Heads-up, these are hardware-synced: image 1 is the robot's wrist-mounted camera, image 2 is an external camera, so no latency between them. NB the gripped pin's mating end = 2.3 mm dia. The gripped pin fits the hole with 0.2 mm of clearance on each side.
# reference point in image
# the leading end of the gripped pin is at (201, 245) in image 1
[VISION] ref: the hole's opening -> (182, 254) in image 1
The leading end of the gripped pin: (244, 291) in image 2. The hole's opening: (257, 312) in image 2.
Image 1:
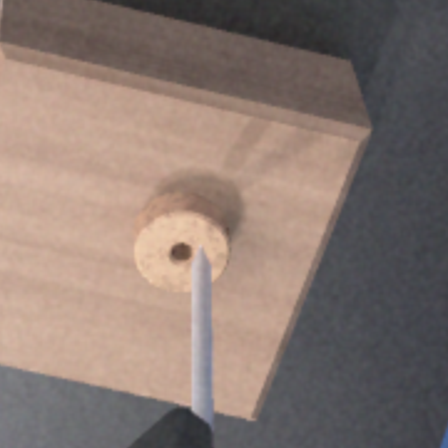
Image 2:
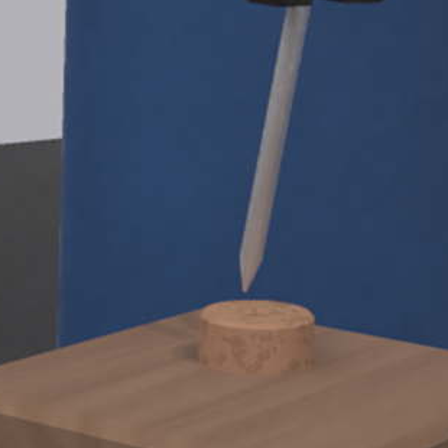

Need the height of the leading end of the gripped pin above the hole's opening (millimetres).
1.5
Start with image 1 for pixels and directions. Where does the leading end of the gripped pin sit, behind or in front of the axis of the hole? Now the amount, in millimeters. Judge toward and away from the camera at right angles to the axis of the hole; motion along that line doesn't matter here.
1.9 mm in front
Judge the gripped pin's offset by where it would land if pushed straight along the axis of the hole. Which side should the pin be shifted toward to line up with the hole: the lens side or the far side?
the far side
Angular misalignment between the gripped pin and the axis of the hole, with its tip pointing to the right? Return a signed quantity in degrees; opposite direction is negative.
4
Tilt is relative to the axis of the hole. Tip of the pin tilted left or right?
Right
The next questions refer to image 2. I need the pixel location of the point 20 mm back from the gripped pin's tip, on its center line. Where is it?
(279, 107)
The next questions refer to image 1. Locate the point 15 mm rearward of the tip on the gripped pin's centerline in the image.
(201, 334)
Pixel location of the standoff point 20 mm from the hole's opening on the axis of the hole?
(191, 350)
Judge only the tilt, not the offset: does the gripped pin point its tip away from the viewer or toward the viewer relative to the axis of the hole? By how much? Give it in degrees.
10 degrees toward
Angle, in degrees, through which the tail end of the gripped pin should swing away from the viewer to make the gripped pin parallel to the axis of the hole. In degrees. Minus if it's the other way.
-10
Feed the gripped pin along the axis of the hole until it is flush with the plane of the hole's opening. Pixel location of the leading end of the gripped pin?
(200, 239)
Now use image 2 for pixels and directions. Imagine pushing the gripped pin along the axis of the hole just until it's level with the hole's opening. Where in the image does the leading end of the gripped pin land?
(244, 305)
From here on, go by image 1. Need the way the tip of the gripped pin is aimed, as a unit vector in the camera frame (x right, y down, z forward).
[0.09, -0.63, 0.78]
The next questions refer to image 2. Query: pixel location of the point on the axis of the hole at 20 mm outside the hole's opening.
(262, 119)
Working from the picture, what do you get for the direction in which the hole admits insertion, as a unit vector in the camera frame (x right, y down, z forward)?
[-0.03, 1.00, 0.02]
